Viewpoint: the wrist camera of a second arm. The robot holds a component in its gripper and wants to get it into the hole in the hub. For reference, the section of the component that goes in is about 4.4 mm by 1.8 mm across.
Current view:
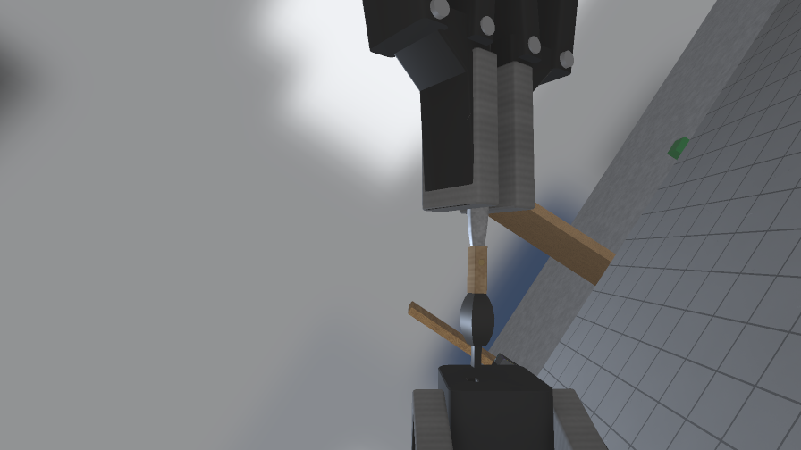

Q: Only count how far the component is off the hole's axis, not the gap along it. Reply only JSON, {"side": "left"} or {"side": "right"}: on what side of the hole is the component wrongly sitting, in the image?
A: {"side": "right"}

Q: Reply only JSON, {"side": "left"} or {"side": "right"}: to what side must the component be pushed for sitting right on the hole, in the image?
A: {"side": "left"}

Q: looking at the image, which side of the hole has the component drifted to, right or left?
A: right

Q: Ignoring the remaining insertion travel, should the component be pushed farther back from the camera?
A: No.

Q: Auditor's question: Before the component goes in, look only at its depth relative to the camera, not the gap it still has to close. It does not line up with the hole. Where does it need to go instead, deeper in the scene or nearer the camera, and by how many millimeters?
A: Nearer the camera, 6.1 mm
